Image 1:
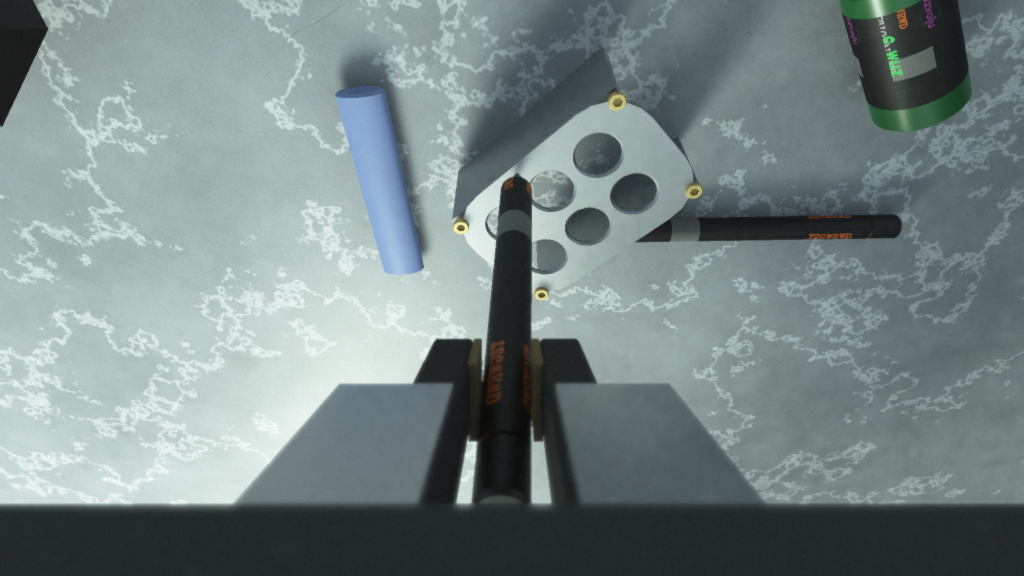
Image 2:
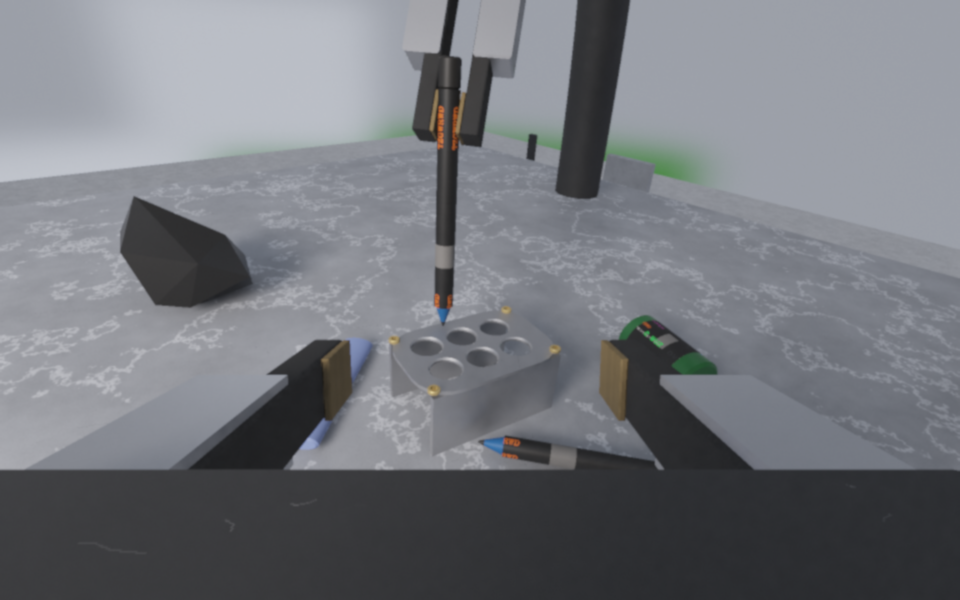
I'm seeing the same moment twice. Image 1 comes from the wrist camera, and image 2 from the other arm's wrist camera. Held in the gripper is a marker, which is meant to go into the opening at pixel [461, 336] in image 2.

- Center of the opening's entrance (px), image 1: [551, 191]
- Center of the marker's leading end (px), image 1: [517, 174]
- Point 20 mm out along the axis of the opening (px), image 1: [554, 220]
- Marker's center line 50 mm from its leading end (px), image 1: [513, 241]
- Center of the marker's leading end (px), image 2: [443, 325]
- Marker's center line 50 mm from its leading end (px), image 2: [445, 248]
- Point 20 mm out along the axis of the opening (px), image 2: [463, 307]
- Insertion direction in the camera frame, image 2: [-0.06, 0.87, 0.49]
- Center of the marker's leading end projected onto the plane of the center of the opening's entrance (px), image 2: [443, 325]
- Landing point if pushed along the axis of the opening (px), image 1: [517, 174]
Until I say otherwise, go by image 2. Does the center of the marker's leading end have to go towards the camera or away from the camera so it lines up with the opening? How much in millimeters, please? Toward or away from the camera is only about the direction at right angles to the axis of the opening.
Towards, 11 mm
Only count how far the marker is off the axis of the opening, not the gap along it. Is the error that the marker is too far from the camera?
Yes
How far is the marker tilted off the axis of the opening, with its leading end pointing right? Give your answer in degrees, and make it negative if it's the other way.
0.3
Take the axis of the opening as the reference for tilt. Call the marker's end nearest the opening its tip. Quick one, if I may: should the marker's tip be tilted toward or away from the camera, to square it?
Away
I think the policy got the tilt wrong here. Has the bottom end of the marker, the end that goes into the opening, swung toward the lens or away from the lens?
toward
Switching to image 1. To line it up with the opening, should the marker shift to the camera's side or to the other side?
the other side
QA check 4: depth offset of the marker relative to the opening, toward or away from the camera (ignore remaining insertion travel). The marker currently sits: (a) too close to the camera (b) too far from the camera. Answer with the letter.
a
